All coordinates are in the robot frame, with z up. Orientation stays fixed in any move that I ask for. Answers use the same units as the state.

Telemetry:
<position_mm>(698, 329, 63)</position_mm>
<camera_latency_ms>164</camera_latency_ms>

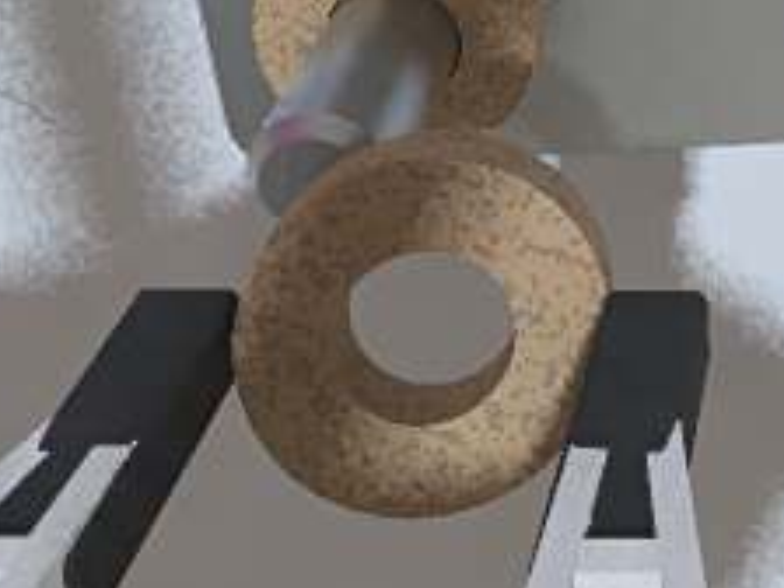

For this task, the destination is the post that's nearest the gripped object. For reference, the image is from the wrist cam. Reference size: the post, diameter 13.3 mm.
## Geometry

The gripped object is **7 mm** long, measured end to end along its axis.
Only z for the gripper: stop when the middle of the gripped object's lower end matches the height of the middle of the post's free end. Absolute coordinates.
(698, 329, 50)
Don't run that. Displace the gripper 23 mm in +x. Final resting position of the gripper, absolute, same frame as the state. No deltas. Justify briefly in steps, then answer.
Now at (698, 329, 63)
Move by (23, 0, 0)
x: 698 + 23 = 721
y: 329 + 0 = 329
z: 63 + 0 = 63
Answer: (721, 329, 63)
